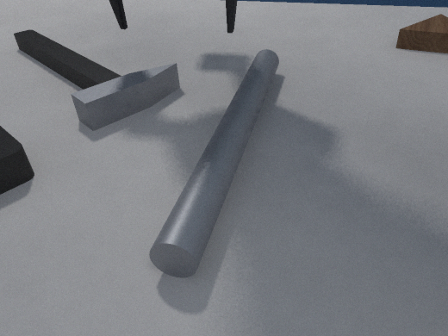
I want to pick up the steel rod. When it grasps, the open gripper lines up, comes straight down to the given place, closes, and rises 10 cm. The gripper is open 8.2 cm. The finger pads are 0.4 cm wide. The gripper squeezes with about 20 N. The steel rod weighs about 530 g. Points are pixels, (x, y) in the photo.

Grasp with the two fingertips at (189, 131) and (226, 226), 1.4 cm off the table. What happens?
It slips out of the fingers as they lift.
